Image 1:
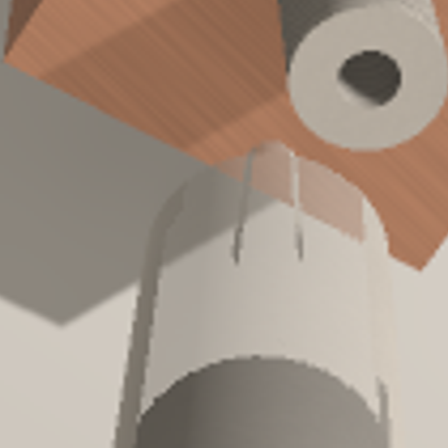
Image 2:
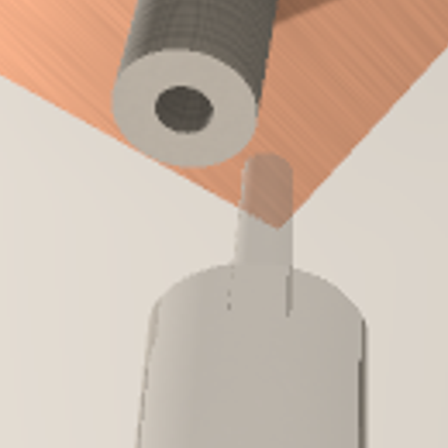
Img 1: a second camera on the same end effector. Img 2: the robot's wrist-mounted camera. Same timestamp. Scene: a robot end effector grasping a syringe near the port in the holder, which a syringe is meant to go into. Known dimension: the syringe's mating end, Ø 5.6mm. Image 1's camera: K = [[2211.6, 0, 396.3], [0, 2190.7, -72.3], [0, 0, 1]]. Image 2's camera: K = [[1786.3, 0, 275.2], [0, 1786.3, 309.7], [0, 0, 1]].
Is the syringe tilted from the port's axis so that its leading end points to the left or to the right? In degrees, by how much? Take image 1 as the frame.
3° right
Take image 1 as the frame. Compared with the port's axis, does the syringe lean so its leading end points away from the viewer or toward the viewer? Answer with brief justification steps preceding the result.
If it were straight, the syringe would be seen about 29° from end-on
It's seen about 23° from end-on
Its tail end leans 29 - 23 = 6° toward the viewer, so its leading end points away from the viewer
Final answer: away
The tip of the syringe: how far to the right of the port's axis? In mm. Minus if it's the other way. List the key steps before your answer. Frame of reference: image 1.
Leading end at [271, 164], port at [369, 79]
Gap along the axis ≈ 11.1 mm
Pushed straight in, it lands at [265, 105]
Its miss has a component of 106.7 px to the left
Scale that way ≈ 10.95 px/mm
Offset = 106.7 / 10.95 = 9.7 mm
Final answer: -9.7
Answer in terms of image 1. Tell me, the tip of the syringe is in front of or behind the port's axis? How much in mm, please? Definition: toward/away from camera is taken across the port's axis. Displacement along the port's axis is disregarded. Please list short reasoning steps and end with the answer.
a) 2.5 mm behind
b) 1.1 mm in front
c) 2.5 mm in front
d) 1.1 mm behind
Image 1: leading end at [271, 164], port at [369, 79]
Image 2: leading end at [267, 169], port at [184, 110]
Let g be the gap along the axis, d the offset away from image 1's camera, and s the offset to the right in image 1
s ≈ -9.7 mm
In image 1 it looks 5.6 mm out along the axis: 0.46 g + 0.89 d + 0.05 s = 5.6
In image 2 it looks 3.7 mm out along the axis: 0.62 g - 0.74 d + 0.25 s = 3.7
Solving: g = 11.2 mm, d = 1.1 mm
Final answer: d
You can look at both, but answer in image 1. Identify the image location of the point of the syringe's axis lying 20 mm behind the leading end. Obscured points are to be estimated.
[267, 264]
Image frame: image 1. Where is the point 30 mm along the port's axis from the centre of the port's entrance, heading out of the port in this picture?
[403, 250]
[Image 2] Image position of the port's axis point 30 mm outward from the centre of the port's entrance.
[137, 317]
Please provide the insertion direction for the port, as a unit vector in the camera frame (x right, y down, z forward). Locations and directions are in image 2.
[0.10, -0.69, 0.72]
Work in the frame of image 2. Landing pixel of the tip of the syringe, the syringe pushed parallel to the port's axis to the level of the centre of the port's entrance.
[278, 98]
